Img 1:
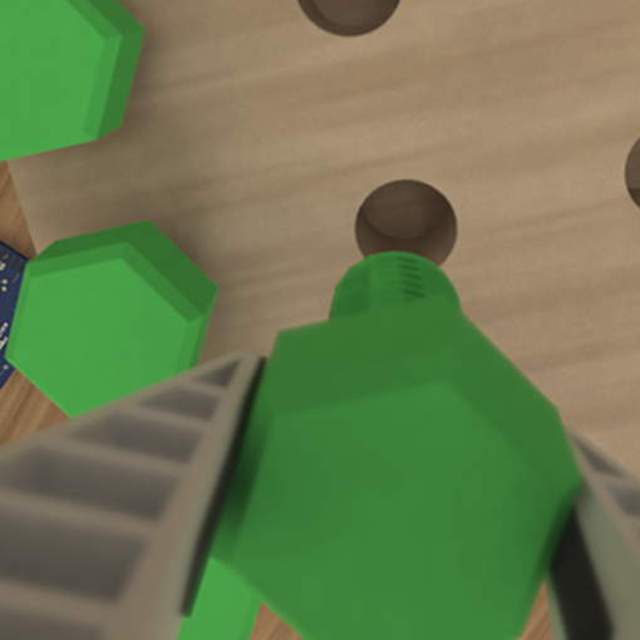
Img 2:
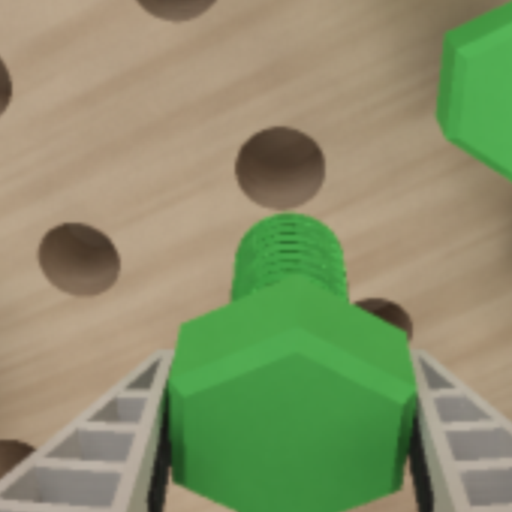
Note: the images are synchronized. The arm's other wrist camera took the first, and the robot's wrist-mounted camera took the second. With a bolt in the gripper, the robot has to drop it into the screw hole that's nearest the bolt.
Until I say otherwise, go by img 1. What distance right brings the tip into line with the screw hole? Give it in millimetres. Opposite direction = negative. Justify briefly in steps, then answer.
Tip at (395, 311), screw hole at (406, 229)
Gap along the axis ≈ 42.5 mm
Pushed straight in, it lands at (396, 228)
Its miss has a component of 9.8 px left
Scale that way ≈ 5.05 px/mm
Offset = 9.8 / 5.05 = 1.9 mm
So: 1.9
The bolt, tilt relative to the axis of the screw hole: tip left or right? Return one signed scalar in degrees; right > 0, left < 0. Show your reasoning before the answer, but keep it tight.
Tip at (395, 311)
50 mm back along its center line: (394, 515)
If it were straight, that would be at (394, 515)
The difference has a component of 0.0 px right
At about 10.58 px/mm, that's 0.0 / 10.58 = 0.0 mm
Its tail end leans asin(0.0 / 50) = 0° that way
So: 0
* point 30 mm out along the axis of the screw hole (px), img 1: (407, 283)
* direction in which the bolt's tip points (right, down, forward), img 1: [0.00, -0.21, 0.98]
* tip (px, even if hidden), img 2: (289, 259)
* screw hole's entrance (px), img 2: (280, 169)
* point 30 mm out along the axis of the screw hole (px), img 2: (279, 229)
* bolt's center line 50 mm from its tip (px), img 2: (290, 438)
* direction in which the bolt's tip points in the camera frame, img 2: [-0.01, -0.27, 0.96]
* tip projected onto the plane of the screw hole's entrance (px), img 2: (289, 168)
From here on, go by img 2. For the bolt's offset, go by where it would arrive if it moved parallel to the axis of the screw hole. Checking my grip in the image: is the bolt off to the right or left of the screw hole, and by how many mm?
Right, 2.0 mm
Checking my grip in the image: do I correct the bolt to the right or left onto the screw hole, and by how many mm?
Left, 2.0 mm
